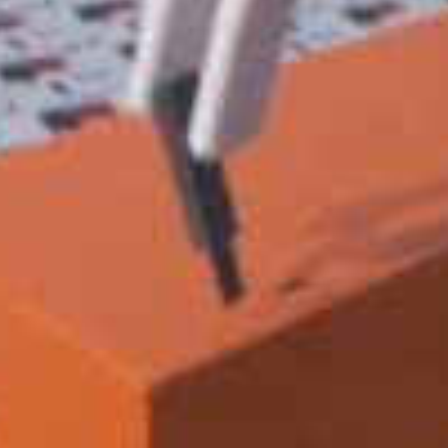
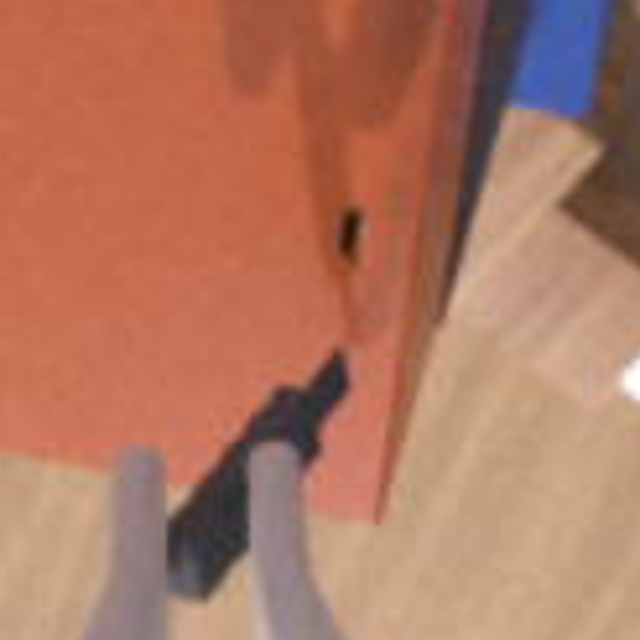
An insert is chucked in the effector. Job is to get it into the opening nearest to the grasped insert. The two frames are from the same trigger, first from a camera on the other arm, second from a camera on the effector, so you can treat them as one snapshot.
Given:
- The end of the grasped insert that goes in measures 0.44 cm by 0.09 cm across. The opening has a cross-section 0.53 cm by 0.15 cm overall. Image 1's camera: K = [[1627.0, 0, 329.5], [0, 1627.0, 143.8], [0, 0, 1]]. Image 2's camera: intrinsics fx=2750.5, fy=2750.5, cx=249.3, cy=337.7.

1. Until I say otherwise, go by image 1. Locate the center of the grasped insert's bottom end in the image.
(233, 302)

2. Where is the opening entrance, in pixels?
(293, 286)

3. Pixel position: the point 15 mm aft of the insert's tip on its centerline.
(202, 188)

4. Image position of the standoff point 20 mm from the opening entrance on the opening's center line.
(296, 141)

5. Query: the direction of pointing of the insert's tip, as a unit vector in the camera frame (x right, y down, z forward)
[0.22, 0.92, 0.31]

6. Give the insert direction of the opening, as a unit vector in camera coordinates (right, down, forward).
[-0.03, 0.91, 0.41]

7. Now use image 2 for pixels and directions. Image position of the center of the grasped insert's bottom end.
(342, 365)

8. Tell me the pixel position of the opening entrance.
(349, 233)

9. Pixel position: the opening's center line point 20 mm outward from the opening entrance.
(304, 357)

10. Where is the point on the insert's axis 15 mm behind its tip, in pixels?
(261, 467)

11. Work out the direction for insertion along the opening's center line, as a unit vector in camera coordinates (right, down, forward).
[0.20, -0.49, 0.85]

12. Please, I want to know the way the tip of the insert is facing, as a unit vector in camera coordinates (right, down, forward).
[0.44, -0.52, 0.73]

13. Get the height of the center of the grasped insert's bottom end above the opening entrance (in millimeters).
2.3

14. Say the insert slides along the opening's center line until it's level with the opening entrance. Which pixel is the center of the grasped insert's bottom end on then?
(347, 351)

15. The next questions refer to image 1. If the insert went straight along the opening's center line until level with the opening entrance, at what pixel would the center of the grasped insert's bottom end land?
(233, 319)

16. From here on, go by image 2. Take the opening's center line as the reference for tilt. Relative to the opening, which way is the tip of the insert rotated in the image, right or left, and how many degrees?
Right, 13 degrees

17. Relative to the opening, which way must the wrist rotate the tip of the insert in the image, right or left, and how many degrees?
Left, 13 degrees

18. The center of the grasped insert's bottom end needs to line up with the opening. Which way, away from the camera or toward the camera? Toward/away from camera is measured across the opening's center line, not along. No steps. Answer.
toward

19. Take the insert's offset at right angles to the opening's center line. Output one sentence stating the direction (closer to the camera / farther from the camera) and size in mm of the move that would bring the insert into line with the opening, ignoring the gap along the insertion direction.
Move it 10.6 mm closer to the camera.

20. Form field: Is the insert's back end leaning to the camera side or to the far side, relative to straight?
The back end leans 9° to the far side.

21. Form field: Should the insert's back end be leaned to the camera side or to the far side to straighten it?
The back end should be leaned 9° to the camera side.

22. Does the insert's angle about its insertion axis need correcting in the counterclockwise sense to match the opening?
No.

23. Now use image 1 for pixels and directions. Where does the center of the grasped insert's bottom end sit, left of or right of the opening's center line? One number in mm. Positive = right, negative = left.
-7.4

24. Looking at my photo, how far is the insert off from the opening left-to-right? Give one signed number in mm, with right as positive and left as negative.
-7.4 mm

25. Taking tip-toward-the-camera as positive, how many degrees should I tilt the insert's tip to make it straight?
-7 degrees

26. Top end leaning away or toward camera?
away
